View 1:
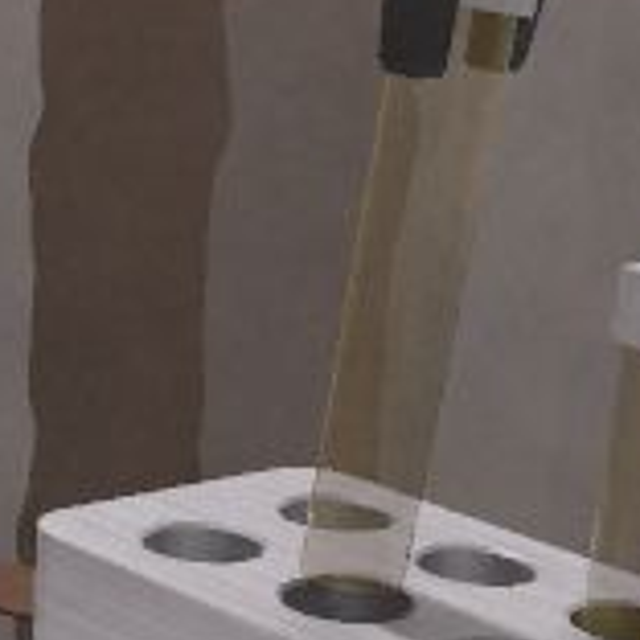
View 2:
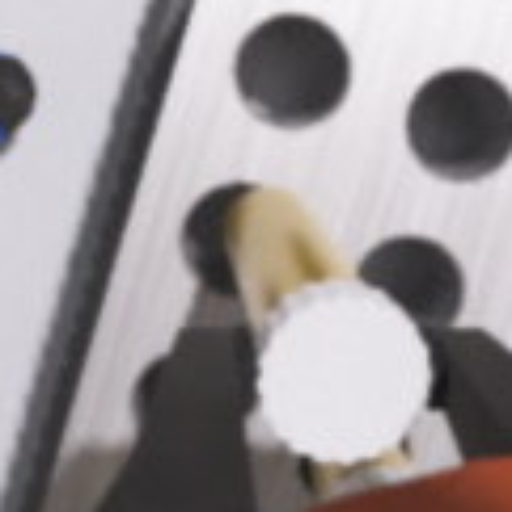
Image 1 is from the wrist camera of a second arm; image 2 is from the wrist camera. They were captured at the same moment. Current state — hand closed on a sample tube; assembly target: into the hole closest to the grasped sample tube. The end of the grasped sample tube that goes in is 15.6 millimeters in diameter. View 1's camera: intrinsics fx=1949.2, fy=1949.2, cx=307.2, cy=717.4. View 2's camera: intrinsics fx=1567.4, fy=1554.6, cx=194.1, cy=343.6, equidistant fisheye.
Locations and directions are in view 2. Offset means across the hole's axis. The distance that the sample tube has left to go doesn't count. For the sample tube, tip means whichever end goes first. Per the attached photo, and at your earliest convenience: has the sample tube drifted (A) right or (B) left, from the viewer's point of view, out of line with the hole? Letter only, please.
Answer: A
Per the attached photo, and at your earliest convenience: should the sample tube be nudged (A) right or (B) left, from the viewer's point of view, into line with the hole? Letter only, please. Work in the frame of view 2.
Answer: B
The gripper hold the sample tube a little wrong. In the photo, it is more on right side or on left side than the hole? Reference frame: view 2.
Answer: Right side
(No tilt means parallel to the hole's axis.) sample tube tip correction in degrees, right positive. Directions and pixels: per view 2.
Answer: 3
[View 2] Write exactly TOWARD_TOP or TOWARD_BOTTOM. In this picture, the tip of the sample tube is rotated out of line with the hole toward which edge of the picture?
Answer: TOWARD_TOP
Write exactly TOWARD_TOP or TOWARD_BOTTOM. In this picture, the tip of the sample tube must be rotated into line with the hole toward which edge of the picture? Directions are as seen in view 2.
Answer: TOWARD_BOTTOM
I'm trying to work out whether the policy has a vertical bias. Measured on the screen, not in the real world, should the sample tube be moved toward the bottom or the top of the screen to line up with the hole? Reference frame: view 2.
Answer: Bottom
